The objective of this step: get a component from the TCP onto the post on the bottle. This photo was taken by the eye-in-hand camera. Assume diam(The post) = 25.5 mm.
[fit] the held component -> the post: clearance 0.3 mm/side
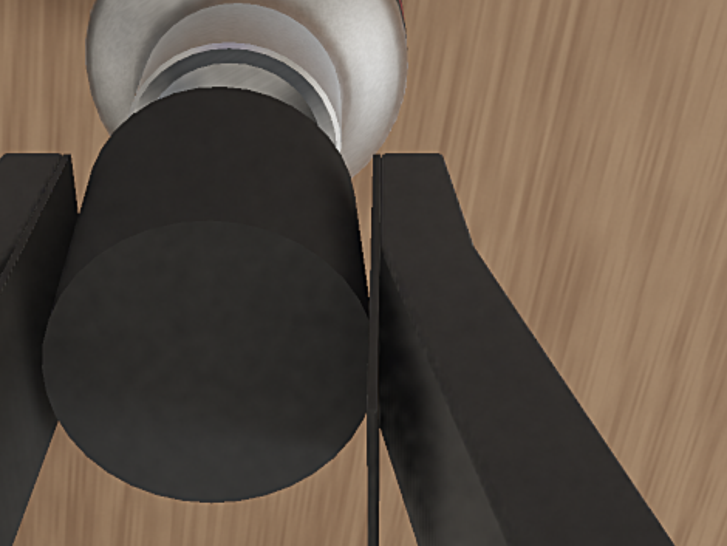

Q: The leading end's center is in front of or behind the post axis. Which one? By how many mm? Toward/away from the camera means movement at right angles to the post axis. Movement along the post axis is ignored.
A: 0 mm

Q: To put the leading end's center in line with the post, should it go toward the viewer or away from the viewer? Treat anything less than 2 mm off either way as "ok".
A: ok

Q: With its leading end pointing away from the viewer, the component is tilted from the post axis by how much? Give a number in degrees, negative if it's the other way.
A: 1

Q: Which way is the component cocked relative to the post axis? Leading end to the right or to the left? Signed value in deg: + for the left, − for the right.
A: 3

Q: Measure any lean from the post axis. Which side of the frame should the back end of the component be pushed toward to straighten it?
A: Left

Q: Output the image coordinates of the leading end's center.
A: (221, 212)

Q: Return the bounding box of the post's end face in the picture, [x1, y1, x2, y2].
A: [129, 49, 335, 238]

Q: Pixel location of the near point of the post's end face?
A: (249, 50)

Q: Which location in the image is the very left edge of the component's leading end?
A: (86, 191)

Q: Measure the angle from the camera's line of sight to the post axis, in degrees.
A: 24

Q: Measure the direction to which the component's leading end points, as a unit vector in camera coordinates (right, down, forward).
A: [-0.06, -0.48, 0.88]

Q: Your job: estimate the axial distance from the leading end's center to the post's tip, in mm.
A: 17

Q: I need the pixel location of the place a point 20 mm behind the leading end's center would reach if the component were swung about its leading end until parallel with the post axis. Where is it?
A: (205, 307)

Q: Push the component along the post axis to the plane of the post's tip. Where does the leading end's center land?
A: (233, 147)
